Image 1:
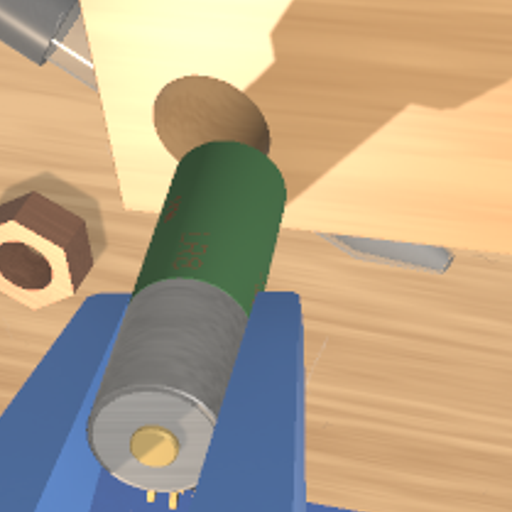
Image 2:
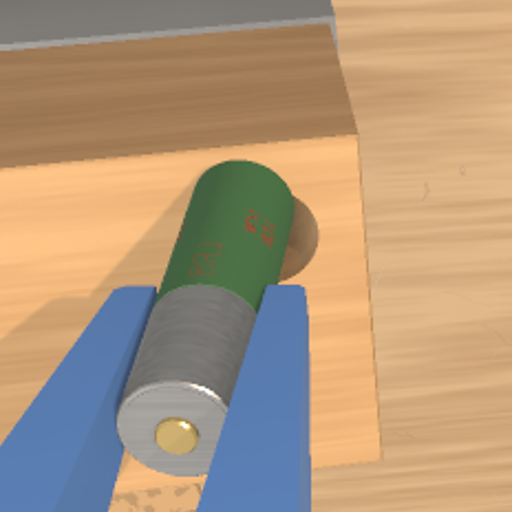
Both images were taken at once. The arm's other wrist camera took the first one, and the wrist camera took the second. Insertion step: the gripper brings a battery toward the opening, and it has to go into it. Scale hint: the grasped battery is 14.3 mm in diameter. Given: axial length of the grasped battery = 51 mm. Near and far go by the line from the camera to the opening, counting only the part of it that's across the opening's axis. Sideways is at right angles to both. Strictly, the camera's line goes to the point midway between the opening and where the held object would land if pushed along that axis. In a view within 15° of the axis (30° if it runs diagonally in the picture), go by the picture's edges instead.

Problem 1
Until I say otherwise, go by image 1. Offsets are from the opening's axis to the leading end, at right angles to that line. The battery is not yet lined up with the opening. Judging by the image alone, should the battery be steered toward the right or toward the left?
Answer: Toward the left
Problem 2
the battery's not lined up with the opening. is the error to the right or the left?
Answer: to the right
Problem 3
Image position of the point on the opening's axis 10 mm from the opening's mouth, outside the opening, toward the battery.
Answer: (182, 174)
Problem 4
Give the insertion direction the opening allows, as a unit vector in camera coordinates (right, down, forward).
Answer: [0.22, -0.64, 0.73]
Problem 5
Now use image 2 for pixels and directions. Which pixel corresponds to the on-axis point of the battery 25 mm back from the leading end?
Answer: (214, 305)
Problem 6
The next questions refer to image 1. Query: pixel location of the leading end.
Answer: (230, 188)
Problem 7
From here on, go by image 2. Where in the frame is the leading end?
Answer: (244, 202)
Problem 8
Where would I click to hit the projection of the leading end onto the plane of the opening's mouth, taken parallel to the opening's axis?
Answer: (243, 195)
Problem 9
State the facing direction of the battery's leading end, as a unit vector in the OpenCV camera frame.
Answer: [0.03, -0.59, 0.80]
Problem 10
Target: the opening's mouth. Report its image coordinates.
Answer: (265, 237)
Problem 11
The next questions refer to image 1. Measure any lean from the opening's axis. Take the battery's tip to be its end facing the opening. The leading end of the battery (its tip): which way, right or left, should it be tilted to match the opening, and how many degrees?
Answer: Right, 7.3°
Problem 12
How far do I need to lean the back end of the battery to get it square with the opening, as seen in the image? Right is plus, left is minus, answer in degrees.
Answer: -7.3°
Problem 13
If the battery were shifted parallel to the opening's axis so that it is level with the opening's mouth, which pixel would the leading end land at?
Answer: (236, 177)
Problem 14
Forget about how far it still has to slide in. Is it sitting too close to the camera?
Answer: No
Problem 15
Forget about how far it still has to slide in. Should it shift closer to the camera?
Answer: Yes
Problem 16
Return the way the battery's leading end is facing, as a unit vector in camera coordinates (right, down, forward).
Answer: [0.03, -0.59, 0.80]
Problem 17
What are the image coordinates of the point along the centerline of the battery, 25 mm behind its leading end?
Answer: (196, 302)
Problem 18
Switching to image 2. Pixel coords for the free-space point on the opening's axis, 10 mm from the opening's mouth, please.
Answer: (269, 270)
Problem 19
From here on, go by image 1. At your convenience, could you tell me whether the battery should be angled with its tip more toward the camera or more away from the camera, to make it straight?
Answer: Toward
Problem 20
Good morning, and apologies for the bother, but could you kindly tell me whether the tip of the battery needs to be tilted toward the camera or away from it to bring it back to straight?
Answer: Toward
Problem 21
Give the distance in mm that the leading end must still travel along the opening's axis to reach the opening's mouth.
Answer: 3 mm
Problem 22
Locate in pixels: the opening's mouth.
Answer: (211, 128)
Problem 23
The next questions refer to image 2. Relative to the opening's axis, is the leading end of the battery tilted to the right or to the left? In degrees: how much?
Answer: right, 11.6°
